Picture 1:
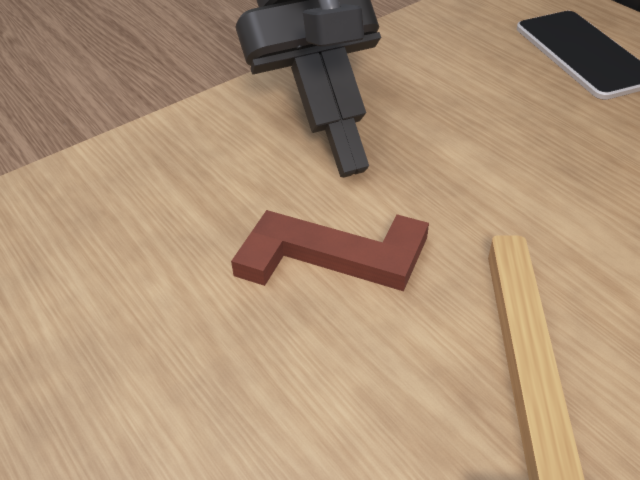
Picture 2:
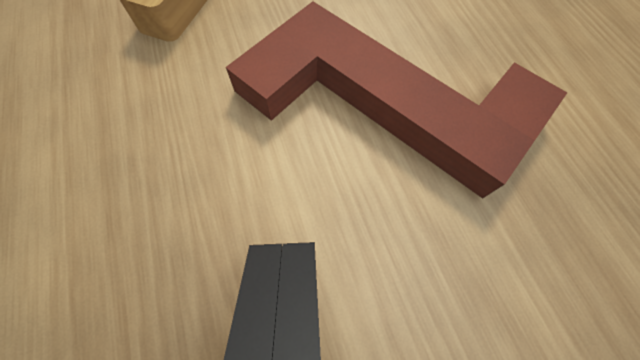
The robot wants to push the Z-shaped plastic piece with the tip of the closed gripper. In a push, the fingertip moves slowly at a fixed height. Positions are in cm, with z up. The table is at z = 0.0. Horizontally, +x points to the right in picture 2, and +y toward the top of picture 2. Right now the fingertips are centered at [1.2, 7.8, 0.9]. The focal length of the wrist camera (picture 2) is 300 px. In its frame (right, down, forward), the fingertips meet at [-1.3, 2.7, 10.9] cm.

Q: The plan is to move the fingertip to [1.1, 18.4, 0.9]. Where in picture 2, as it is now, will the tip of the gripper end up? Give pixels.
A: [290, 39]

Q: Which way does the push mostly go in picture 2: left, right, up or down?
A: up

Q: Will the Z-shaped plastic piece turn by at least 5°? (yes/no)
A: yes
